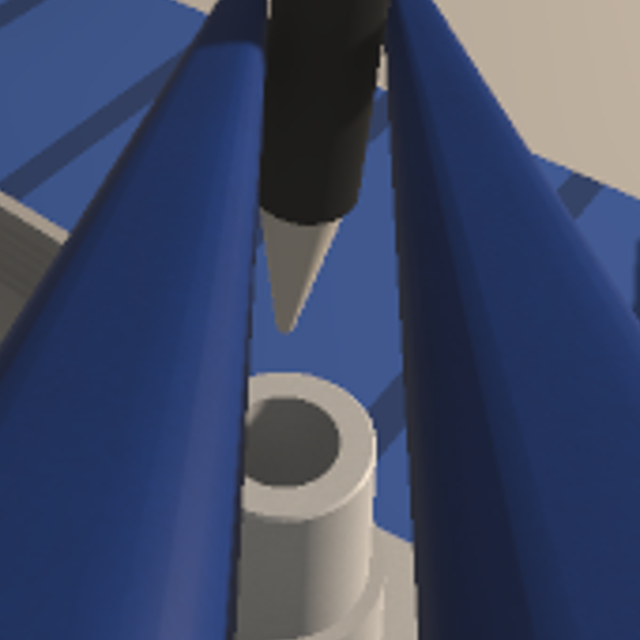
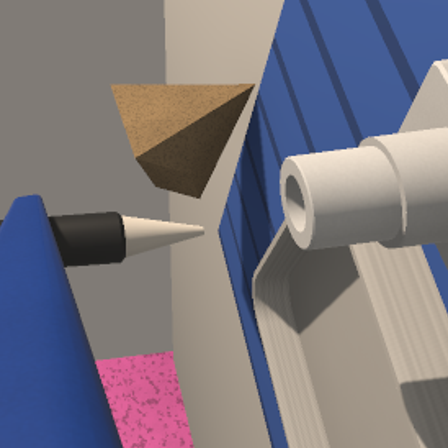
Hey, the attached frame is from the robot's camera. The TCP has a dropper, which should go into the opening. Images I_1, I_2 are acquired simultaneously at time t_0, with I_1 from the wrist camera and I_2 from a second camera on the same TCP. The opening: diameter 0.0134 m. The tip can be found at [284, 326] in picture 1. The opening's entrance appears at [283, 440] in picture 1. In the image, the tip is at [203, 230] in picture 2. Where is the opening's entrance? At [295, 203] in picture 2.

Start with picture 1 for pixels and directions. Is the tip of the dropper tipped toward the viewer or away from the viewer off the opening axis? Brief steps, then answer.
If it were straight, the dropper would be seen about 46° from end-on
It's seen about 45° from end-on
Its rear end leans 46 - 45 = 1° toward the viewer, so its tip points away from the viewer
Answer: Away

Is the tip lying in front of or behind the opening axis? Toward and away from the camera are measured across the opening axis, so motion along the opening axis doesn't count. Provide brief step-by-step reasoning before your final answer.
Picture 1: tip at [284, 326], opening at [283, 440]
Picture 2: tip at [203, 230], opening at [295, 203]
Let g be the gap along the axis, d the offset away from picture 1's camera, and s the offset to the right in picture 1
s ≈ -0.3 mm
In picture 1 it looks 11.3 mm out along the axis: 0.68 g + 0.73 d = 11.3
In picture 2 it looks 20.6 mm out along the axis: 0.96 g + 0.24 d - 0.16 s = 20.6
Solving: g = 22.9 mm, d = -5.8 mm
Answer: In front

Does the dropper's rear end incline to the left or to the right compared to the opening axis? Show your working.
Tip at [284, 326]
30 mm back along its center line: [315, 102]
If it were straight, that would be at [291, 96]
The difference has a component of 24.1 px to the right
At about 9.97 px/mm, that's 24.1 / 9.97 = 2.4 mm
Its rear end leans asin(2.4 / 30) = 5° that way, so its tip points to the left
Answer: Right

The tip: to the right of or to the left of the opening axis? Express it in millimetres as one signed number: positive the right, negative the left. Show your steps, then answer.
Tip at [284, 326], opening at [283, 440]
Gap along the axis ≈ 22.9 mm
Pushed straight in, it lands at [280, 482]
Its miss has a component of 2.4 px to the left
Scale that way ≈ 8.68 px/mm
Offset = 2.4 / 8.68 = 0.3 mm
Answer: -0.3
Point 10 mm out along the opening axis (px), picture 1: [285, 375]
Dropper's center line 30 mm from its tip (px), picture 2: [71, 240]
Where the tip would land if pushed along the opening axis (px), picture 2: [304, 217]
